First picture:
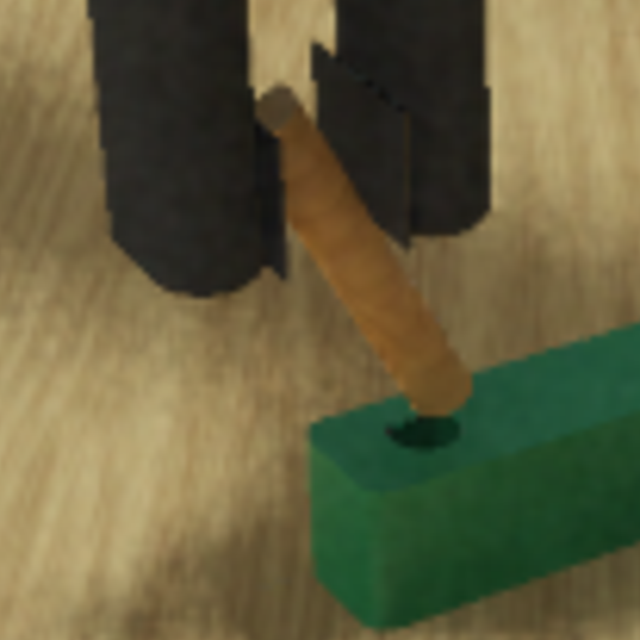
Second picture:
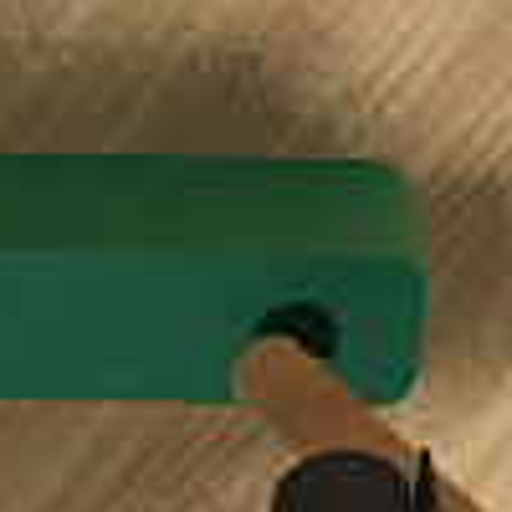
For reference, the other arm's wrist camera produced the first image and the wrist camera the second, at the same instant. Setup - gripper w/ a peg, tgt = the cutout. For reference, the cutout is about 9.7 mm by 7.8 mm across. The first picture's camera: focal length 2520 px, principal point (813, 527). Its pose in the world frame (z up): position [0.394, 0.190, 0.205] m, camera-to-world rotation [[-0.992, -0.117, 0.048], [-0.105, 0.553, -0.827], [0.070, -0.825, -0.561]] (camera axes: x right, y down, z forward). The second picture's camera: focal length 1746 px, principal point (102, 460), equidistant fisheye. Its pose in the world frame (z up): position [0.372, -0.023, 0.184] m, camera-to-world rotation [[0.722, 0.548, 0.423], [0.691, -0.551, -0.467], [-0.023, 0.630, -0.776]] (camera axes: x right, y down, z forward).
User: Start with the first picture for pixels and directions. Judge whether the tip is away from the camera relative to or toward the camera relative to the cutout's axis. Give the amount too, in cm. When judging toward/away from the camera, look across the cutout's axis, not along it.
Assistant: 0.3 cm away
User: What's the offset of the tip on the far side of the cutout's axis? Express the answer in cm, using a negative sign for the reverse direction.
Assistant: 0.3
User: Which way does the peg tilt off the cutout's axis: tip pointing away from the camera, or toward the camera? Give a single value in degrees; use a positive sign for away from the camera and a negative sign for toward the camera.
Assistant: 18
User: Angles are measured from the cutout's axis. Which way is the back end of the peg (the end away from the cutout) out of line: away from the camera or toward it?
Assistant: Toward it
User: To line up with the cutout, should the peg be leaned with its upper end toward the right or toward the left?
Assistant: Its upper end should be leaned toward the right.
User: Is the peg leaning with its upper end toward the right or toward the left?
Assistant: Its upper end is leaning toward the left.
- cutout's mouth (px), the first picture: (424, 429)
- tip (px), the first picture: (441, 390)
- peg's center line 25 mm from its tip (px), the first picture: (365, 272)
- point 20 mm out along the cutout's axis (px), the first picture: (421, 299)
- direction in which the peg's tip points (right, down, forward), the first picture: [0.27, 0.55, 0.79]
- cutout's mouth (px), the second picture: (296, 338)
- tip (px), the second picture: (265, 370)
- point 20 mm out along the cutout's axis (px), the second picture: (309, 449)
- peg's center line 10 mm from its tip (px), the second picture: (313, 414)
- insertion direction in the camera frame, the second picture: [0.02, -0.63, 0.78]
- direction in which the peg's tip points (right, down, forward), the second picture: [-0.45, -0.51, 0.73]
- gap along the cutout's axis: 0.4 cm
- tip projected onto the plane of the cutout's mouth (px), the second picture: (263, 348)
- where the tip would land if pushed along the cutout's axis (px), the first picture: (442, 417)
